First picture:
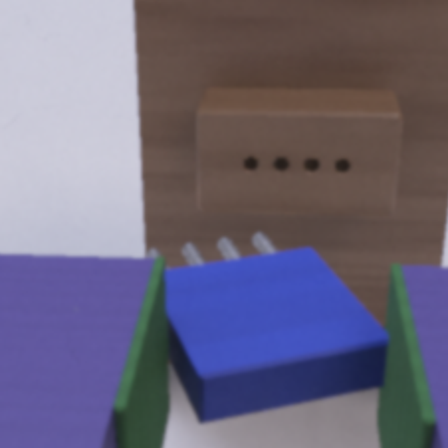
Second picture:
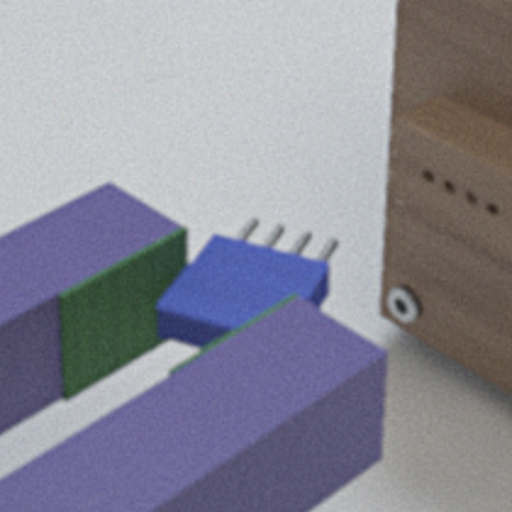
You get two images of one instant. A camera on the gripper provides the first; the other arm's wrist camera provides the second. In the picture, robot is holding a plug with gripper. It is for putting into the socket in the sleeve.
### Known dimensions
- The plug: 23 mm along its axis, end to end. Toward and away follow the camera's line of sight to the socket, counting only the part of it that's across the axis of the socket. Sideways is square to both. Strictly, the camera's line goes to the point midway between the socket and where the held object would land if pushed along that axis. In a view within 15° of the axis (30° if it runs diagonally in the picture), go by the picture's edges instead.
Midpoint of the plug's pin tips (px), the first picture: (207, 247)
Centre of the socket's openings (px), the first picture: (296, 165)
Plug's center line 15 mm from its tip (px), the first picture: (261, 329)
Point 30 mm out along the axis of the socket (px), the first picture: (298, 297)
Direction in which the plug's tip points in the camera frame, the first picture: [-0.29, -0.44, 0.85]
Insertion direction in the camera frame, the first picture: [0.08, -0.46, 0.88]
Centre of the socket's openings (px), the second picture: (459, 193)
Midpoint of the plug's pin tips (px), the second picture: (294, 231)
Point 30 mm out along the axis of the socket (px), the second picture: (294, 293)
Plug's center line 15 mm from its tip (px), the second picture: (244, 301)
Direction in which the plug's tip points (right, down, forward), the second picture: [0.38, -0.39, 0.84]
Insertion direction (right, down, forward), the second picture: [0.70, -0.29, 0.66]
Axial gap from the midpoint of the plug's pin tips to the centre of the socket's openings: 21.3 mm
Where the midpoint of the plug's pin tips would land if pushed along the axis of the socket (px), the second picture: (408, 166)
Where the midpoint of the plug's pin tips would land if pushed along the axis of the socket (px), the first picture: (222, 163)

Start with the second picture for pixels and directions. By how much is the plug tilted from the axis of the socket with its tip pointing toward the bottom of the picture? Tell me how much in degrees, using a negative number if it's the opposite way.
-16

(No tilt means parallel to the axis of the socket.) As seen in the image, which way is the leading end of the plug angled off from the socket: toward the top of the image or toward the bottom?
top

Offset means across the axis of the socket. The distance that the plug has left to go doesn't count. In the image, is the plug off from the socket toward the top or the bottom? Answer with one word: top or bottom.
top

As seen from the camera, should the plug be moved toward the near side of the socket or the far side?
near

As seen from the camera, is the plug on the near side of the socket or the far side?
far

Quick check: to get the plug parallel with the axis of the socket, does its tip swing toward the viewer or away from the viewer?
Toward

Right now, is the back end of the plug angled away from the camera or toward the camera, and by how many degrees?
Toward the camera, 15 degrees
